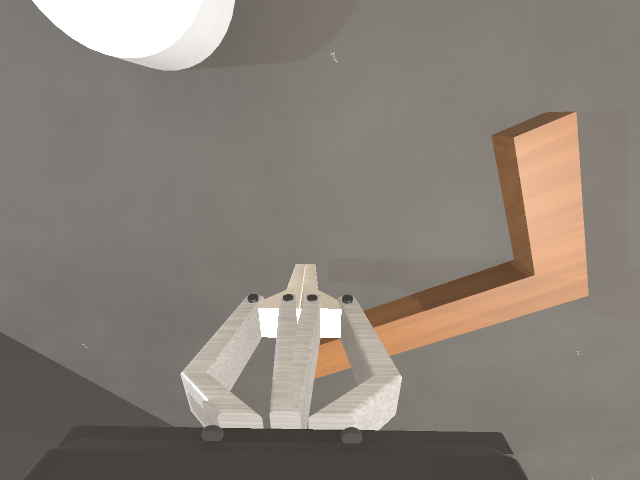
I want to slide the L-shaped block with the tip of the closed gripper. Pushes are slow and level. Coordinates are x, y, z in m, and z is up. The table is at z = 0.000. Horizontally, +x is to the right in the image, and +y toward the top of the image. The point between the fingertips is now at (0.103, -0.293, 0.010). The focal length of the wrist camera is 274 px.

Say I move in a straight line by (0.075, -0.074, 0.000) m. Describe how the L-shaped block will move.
It slides, and turns counterclockwise by about 35° (seen from above).

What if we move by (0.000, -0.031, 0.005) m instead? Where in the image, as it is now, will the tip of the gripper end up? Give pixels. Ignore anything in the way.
(306, 326)

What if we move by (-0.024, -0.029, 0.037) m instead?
(252, 368)

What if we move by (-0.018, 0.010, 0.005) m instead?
(271, 265)

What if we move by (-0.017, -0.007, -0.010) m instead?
(279, 277)
